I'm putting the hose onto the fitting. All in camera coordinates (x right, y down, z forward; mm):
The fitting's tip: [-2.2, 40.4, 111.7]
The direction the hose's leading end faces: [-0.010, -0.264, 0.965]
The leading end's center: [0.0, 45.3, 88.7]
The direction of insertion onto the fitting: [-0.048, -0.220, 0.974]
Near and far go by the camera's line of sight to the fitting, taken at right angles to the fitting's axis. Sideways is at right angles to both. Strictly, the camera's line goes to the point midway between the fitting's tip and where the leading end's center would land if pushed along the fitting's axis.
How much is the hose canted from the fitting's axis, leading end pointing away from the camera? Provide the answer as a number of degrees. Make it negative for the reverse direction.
-2
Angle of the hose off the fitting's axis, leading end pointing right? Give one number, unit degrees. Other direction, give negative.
2
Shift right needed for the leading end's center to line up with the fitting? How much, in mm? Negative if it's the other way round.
-1
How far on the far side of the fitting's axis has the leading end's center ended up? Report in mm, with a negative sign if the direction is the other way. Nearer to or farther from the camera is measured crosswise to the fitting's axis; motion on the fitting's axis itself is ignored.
0
